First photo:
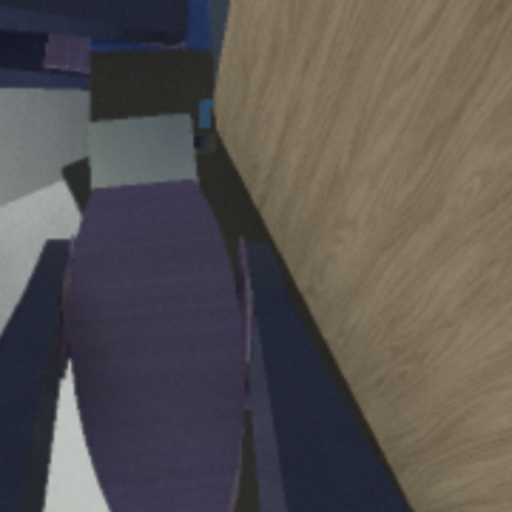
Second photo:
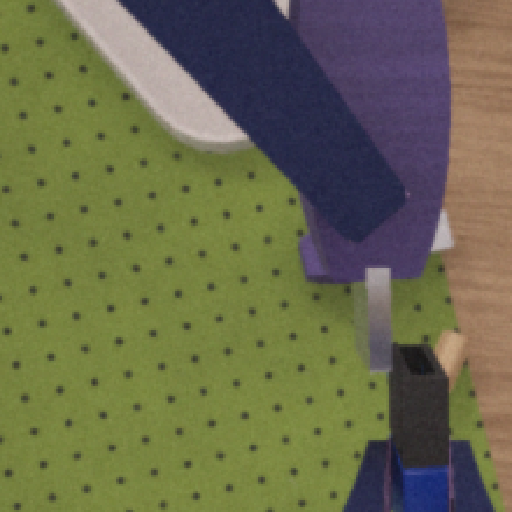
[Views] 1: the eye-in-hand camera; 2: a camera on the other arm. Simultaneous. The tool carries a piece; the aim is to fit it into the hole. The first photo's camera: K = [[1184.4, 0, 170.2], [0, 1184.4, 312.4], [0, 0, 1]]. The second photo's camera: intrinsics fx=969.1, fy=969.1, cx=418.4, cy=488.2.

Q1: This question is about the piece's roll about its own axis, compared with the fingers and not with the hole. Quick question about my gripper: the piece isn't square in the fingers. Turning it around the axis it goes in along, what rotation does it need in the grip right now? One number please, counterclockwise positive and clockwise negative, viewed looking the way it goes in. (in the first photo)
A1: -4°
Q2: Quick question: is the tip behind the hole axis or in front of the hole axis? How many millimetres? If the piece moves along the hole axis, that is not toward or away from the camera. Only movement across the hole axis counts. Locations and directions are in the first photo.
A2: In front, 6.9 mm
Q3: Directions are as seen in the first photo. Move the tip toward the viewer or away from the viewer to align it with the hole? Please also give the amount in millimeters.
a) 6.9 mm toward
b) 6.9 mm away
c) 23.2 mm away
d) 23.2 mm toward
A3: b
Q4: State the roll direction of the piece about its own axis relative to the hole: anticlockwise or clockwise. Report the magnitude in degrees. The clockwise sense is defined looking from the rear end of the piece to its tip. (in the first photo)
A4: Anticlockwise, 4 degrees
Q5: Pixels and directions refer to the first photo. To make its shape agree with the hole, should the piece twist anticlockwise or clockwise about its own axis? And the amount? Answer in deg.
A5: Clockwise, 4 degrees
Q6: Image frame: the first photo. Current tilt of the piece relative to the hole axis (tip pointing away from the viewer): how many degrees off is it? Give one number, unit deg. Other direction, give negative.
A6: 0
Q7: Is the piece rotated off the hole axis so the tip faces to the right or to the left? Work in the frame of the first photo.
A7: Left
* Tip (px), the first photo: (139, 123)
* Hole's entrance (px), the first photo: (153, 143)
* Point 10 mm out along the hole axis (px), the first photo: (154, 203)
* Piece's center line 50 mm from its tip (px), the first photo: (167, 461)
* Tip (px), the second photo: (373, 361)
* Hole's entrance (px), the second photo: (416, 359)
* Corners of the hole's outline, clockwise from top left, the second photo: (398, 347), (420, 346), (435, 373), (411, 374)
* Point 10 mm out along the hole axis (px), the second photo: (415, 295)
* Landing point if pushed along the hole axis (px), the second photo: (373, 365)
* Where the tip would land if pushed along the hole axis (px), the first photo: (139, 119)
